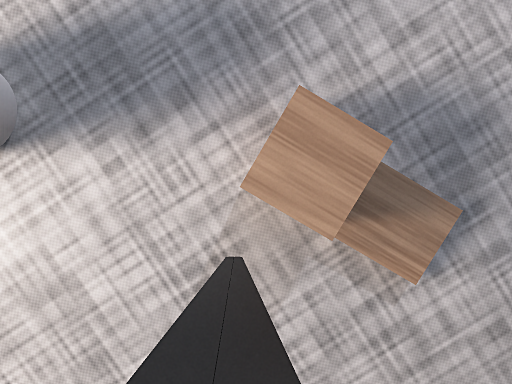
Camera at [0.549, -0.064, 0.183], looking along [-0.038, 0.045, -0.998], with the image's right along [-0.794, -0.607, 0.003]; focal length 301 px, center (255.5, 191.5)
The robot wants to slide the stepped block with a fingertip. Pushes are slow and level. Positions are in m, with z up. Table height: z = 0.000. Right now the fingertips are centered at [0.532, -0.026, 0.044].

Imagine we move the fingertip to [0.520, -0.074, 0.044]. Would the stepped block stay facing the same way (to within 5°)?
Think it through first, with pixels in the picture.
The push goes from [234, 261] to [317, 196].
In the picture, it goes mostly right.
The center of mass is at [326, 179]. Projected to the push's height, it's at [338, 180].
The push's line passes through the center of mass.
Pushing right, through the center of mass, slides it with almost no turn.
Answer: Yes

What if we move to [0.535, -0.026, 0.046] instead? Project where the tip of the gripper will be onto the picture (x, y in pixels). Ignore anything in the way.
[229, 258]

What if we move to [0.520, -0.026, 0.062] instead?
[255, 291]

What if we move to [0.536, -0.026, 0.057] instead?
[223, 265]

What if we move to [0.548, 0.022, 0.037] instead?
[150, 314]

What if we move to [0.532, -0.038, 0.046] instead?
[249, 243]

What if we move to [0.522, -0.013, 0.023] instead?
[236, 279]

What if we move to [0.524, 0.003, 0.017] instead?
[217, 297]
